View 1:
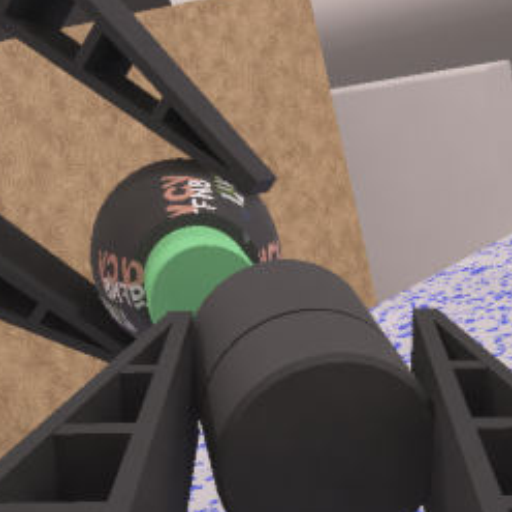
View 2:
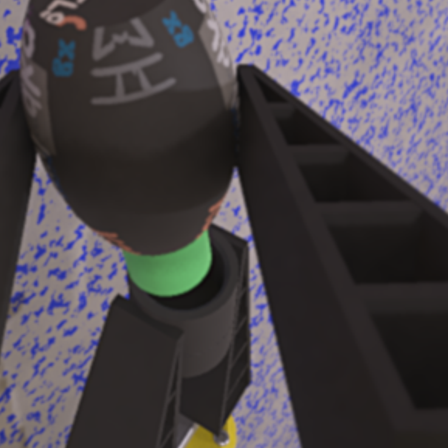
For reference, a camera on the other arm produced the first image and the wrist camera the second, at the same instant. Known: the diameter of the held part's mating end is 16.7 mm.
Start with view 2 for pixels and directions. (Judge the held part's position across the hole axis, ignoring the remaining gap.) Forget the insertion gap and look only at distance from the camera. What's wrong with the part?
Too close to the camera.
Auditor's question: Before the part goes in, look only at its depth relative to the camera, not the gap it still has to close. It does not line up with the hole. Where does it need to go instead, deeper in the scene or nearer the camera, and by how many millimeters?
Deeper in the scene, 7.4 mm
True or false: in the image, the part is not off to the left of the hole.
False
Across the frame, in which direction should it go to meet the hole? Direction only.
right
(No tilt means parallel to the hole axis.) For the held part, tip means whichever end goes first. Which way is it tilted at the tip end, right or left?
right
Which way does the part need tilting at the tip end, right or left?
Left
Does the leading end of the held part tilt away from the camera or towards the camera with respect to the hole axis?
towards
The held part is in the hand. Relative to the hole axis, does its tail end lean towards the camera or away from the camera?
away
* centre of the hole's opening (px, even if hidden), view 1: (280, 349)
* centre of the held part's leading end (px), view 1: (207, 300)
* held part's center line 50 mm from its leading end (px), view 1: (181, 246)
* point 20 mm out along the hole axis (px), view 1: (256, 296)
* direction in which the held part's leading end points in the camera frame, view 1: [0.19, 0.25, -0.95]
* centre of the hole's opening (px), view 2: (182, 268)
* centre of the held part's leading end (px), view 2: (169, 260)
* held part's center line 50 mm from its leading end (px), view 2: (125, 72)
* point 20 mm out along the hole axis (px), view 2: (182, 218)
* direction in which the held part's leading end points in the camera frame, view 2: [0.15, 0.72, 0.68]
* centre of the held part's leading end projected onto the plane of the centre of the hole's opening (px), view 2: (169, 298)
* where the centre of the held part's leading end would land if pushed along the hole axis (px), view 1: (221, 343)
